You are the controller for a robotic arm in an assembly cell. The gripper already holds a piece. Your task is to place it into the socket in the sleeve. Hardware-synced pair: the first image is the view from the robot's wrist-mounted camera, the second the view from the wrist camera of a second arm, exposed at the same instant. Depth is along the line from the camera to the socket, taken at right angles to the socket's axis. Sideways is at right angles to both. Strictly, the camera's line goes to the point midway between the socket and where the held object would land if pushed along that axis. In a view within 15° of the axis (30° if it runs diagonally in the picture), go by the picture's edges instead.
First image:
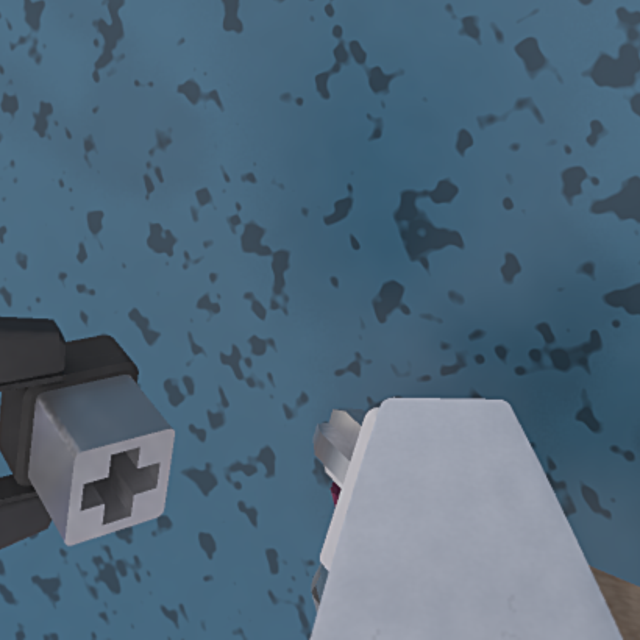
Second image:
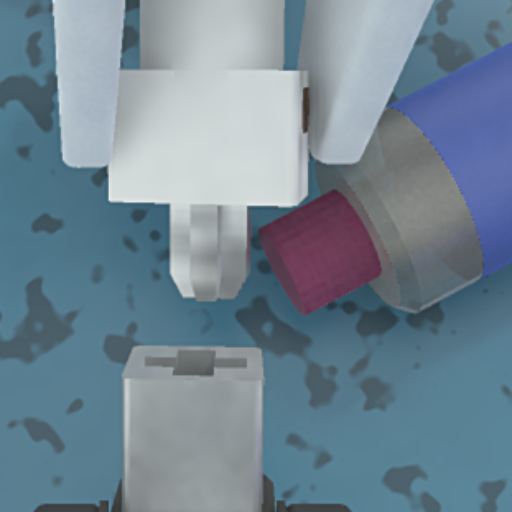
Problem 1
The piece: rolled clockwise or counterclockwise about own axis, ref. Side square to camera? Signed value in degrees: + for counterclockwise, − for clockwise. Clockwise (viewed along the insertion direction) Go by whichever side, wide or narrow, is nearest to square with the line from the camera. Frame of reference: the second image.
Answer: -10
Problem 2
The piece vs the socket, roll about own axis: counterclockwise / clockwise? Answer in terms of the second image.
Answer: clockwise
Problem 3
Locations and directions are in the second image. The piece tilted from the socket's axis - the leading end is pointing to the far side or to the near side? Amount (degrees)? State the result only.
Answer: far side, 1 deg
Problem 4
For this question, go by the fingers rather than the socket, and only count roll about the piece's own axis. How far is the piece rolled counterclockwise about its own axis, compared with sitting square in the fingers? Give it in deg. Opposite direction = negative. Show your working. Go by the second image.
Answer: Across its leading end, its midline runs from [184, 295] to [236, 297]
Square in the fingers, that would run from [184, 296] to [235, 295]
So it's rolled about 20° clockwise
So: -20
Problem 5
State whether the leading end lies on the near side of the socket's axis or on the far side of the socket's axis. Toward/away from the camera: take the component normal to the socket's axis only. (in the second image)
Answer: far side
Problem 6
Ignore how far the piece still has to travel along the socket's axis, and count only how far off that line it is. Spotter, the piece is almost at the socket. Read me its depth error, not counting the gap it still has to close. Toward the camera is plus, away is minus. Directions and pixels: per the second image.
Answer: -34.3 mm
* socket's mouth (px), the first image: [121, 486]
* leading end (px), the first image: [332, 429]
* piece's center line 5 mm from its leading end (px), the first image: [351, 447]
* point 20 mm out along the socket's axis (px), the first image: [191, 590]
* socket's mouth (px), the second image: [194, 362]
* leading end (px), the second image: [210, 296]
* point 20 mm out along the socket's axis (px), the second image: [196, 167]
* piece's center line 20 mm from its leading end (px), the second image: [211, 145]
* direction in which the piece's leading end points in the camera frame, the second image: [0.00, 0.99, 0.14]
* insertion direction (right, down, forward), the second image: [0.00, 0.99, 0.13]
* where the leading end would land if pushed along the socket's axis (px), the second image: [210, 298]
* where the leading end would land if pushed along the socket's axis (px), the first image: [331, 427]
